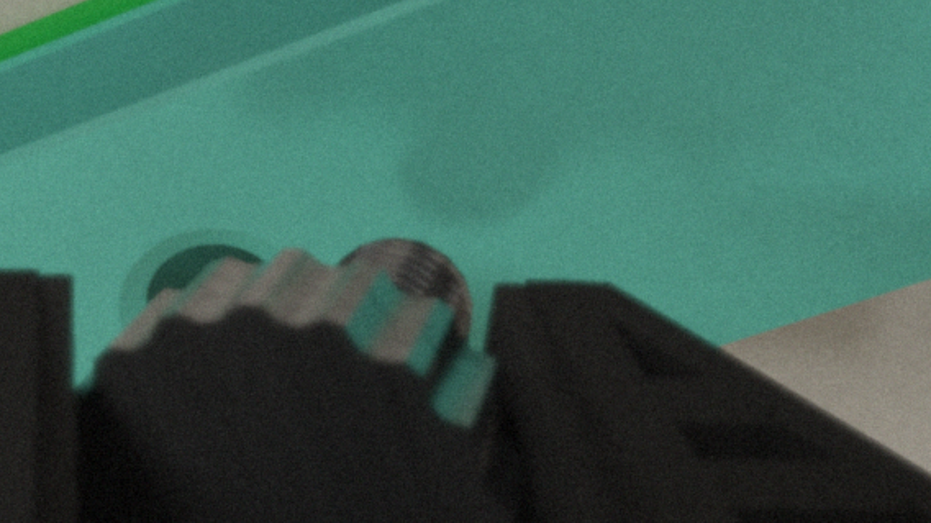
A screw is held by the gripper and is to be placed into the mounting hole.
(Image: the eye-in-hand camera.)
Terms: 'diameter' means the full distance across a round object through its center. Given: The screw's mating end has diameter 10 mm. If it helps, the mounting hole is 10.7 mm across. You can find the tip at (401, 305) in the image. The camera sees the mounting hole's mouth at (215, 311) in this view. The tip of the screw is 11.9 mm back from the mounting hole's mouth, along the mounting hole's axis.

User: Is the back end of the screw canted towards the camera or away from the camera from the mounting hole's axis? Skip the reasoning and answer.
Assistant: towards
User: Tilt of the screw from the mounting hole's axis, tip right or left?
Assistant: right
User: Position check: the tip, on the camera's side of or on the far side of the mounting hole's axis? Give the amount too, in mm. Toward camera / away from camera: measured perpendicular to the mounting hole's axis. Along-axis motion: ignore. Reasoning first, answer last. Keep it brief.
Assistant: Tip at (401, 305), mounting hole at (215, 311)
Gap along the axis ≈ 11.9 mm
Pushed straight in, it lands at (389, 211)
Its miss has a component of 95.5 px towards the camera
Scale that way ≈ 11.38 px/mm
Offset = 95.5 / 11.38 = 8.4 mm
Final answer: 8.4 mm to the camera's side
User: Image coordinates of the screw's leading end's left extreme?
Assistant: (330, 300)
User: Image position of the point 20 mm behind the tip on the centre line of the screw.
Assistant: (331, 427)
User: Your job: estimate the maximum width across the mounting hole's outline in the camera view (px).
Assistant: 141
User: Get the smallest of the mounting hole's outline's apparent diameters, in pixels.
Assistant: 116
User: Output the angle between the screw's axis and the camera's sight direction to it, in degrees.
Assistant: 23
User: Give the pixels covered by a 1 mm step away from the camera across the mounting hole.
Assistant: 11.0
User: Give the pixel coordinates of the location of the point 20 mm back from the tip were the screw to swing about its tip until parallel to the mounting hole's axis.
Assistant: (427, 510)
